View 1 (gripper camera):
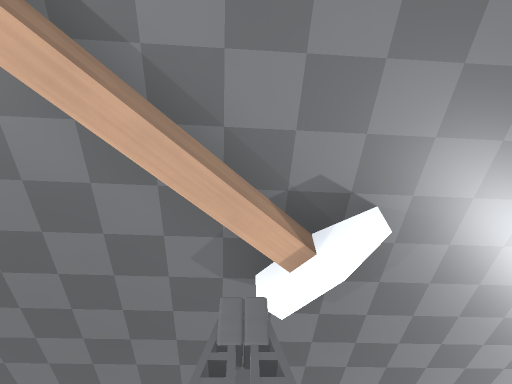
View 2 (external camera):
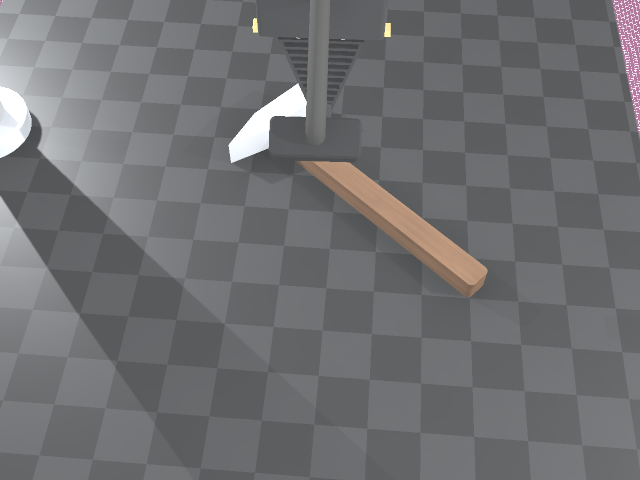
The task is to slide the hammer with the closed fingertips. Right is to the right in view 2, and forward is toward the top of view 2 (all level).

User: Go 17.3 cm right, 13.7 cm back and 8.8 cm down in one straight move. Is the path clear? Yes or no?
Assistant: Yes
